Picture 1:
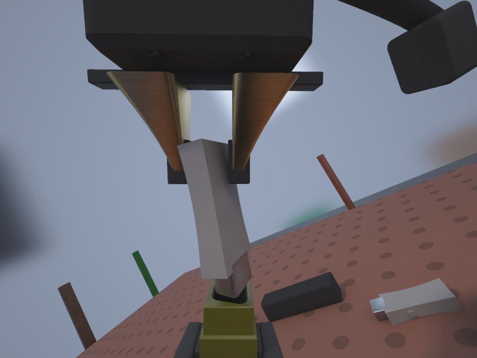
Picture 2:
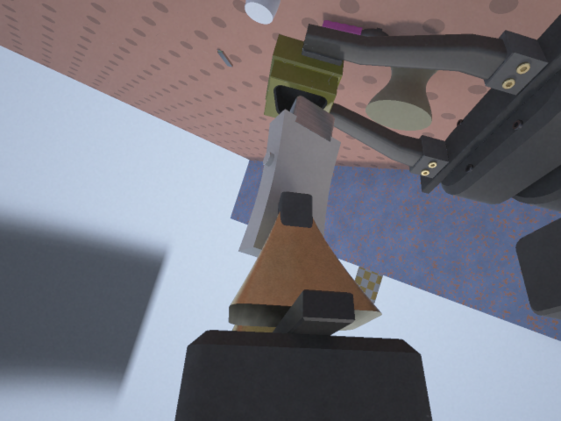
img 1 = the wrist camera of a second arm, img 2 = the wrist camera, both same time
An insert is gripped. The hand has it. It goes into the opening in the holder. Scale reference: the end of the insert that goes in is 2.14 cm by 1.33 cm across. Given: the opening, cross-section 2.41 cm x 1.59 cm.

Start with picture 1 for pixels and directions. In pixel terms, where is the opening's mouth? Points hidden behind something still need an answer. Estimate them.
(230, 289)
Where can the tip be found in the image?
(233, 286)
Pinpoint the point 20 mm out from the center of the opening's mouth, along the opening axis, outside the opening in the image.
(230, 251)
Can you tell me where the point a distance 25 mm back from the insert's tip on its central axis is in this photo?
(224, 236)
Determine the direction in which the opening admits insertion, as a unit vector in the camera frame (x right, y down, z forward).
[0.00, 1.00, -0.01]
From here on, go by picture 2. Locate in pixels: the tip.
(309, 112)
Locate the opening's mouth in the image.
(298, 105)
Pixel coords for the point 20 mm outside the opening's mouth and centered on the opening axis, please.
(292, 135)
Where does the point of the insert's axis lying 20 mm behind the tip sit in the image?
(302, 148)
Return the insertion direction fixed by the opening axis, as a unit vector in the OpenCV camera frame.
[0.14, -0.84, 0.52]
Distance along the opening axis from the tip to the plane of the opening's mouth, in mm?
4.8 mm
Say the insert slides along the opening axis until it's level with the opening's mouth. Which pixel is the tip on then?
(311, 105)
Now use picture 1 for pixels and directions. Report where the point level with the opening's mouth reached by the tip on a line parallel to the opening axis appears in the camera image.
(233, 295)
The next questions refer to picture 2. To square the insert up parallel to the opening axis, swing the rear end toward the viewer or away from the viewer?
Toward
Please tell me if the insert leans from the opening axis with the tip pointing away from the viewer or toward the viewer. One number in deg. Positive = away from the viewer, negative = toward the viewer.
-10
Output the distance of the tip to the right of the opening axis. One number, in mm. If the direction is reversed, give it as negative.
6.1
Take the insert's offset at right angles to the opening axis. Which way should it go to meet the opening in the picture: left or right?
Left
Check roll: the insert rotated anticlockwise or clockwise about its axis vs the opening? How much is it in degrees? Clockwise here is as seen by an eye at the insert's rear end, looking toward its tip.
23° clockwise
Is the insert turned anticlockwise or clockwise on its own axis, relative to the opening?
Clockwise
